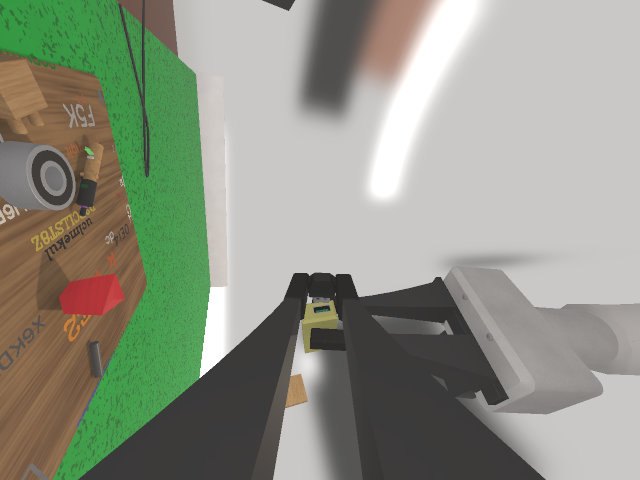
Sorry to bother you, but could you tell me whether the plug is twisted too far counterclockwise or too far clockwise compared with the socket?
Clockwise
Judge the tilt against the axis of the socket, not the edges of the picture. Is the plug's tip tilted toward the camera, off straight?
No.
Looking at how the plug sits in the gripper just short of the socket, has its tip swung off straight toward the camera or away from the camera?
Its tip has swung 6° away from the camera.
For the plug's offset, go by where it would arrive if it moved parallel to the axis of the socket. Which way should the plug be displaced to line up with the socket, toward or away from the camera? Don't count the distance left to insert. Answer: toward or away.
toward
